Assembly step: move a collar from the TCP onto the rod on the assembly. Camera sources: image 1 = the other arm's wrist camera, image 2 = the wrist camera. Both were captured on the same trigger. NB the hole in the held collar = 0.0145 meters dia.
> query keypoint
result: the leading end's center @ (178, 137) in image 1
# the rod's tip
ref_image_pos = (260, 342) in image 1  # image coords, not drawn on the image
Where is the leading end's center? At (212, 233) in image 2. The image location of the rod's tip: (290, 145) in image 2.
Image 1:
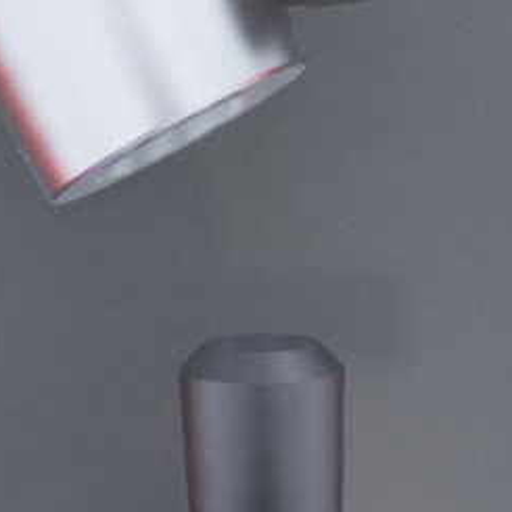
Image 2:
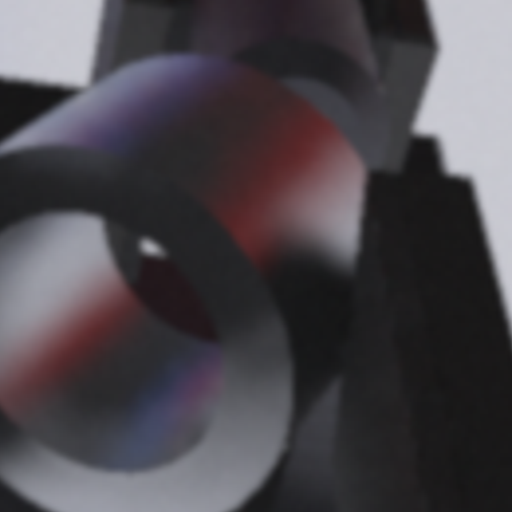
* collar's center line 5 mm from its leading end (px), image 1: (144, 66)
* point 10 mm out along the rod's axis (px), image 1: (256, 207)
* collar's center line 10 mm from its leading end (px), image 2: (136, 305)
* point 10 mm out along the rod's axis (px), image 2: (300, 216)
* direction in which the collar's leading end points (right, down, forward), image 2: [0.37, -0.38, 0.85]
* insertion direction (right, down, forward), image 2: [-0.05, -0.48, 0.87]
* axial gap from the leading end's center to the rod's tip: 14.8 mm
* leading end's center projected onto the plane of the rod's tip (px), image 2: (207, 126)
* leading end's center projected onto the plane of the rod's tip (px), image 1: (192, 341)
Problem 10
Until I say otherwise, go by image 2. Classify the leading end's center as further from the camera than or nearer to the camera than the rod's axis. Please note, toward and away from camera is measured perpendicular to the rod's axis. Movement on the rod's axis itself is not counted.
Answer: nearer
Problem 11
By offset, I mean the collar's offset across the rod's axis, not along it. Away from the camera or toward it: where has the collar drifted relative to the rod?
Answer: Toward it
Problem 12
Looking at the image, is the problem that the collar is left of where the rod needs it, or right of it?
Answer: It's left of it.
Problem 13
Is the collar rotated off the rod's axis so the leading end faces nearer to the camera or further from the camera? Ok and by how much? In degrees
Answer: 7° further
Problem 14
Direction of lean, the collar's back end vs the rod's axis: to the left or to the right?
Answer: left
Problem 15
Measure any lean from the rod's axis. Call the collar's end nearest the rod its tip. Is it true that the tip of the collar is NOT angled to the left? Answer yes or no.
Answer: yes
